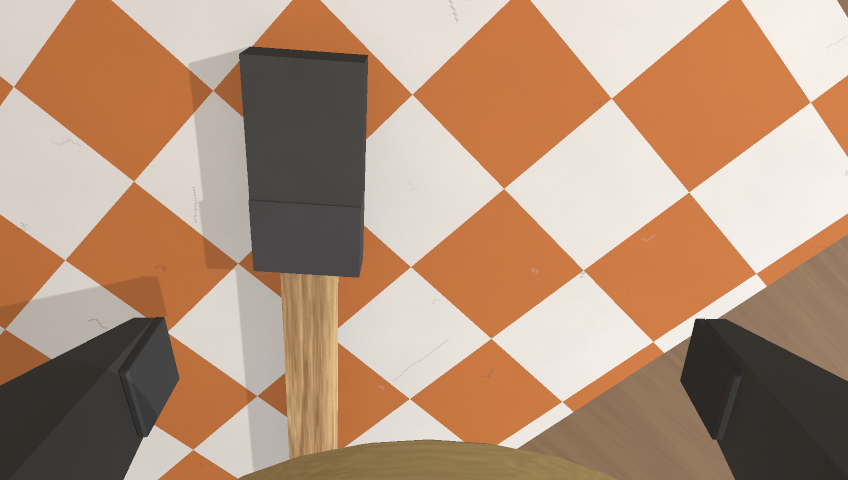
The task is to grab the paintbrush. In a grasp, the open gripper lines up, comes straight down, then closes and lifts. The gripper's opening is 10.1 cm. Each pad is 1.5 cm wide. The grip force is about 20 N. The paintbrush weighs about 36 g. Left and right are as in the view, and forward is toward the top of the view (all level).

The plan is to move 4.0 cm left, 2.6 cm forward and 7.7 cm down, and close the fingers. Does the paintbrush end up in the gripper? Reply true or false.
false

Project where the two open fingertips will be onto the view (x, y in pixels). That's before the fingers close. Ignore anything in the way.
(118, 110) and (464, 110)

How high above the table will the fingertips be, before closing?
1.5 cm
